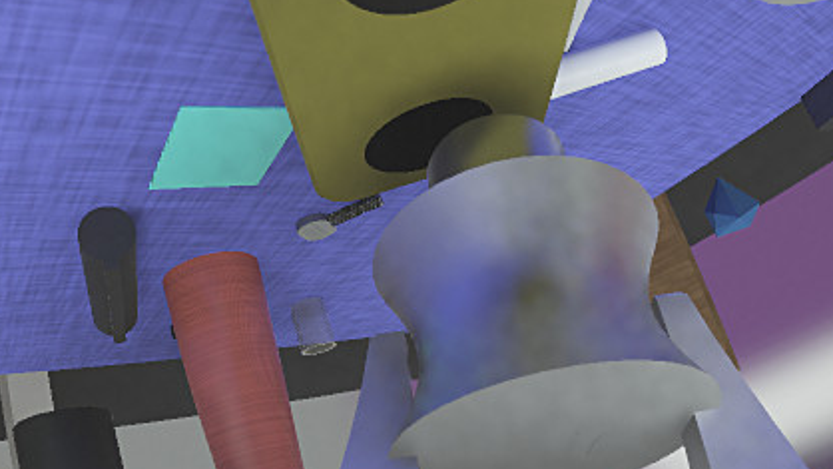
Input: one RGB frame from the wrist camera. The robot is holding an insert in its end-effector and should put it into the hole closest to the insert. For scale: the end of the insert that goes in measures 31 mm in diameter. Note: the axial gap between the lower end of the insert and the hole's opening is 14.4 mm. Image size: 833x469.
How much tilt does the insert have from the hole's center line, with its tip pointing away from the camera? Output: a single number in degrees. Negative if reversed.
20
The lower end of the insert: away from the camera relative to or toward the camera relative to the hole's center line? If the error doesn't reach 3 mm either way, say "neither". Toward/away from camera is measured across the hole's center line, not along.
Toward
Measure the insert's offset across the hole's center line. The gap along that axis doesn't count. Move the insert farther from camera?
Yes
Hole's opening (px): (429, 137)
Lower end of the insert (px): (495, 163)
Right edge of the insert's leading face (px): (559, 145)
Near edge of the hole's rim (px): (414, 107)
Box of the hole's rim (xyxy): [364, 97, 493, 172]
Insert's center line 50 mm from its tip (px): (541, 363)
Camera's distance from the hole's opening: 17.1 cm
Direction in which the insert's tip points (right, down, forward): [-0.07, -0.79, 0.61]
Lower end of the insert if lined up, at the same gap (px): (449, 190)
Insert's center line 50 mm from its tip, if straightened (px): (579, 377)
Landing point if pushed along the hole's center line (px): (473, 110)
